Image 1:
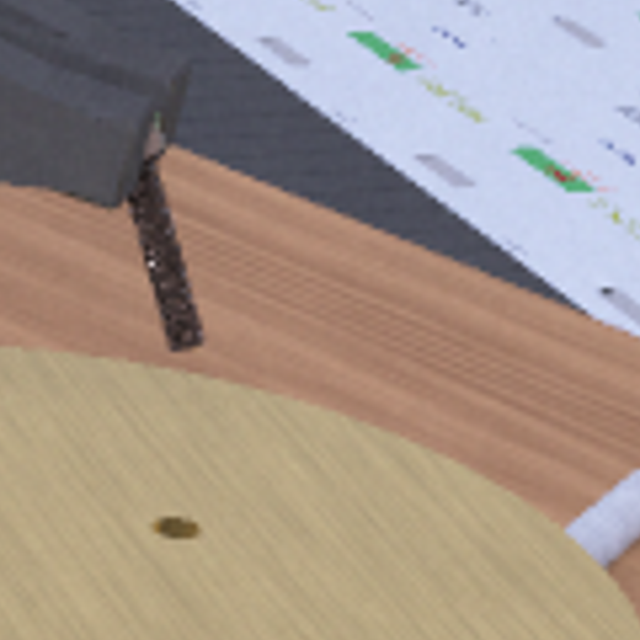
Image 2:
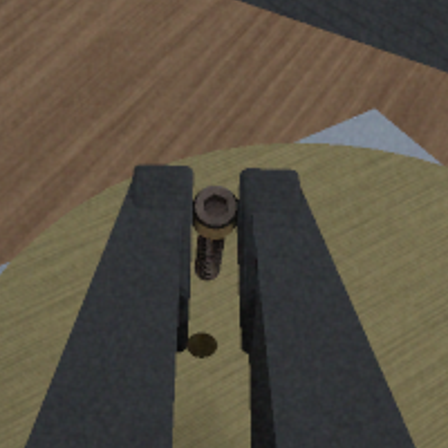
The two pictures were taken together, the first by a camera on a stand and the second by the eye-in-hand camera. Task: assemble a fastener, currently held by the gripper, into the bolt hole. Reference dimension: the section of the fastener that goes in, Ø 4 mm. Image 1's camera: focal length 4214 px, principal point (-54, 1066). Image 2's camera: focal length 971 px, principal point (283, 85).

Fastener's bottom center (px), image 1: (187, 346)
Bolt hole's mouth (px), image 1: (176, 528)
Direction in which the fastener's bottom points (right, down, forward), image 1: [0.29, 0.86, 0.41]
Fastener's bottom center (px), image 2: (207, 269)
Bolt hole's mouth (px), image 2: (201, 345)
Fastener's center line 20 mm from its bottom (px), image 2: (214, 217)
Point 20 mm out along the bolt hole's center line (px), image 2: (207, 262)
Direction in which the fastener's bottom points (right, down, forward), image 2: [-0.11, 0.51, 0.85]
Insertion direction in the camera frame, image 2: [-0.10, 0.79, 0.60]
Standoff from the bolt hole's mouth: 20 mm
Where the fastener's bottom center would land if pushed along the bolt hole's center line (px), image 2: (201, 349)
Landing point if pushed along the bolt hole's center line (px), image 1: (167, 526)
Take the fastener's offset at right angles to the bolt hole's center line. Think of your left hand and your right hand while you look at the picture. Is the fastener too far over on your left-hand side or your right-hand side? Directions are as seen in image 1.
It's too far over on the left-hand side.
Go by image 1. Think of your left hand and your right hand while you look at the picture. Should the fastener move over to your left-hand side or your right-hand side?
It should move over to the right-hand side.
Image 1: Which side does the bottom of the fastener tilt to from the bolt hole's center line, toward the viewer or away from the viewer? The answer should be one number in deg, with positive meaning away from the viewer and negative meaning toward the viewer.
-4
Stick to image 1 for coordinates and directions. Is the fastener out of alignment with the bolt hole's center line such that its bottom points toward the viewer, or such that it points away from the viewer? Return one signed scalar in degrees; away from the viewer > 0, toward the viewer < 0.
-4
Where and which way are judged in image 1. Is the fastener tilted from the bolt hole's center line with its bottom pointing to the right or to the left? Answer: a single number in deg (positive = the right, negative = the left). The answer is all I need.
21
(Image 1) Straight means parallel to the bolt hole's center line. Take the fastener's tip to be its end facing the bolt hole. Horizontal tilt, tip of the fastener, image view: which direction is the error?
Right
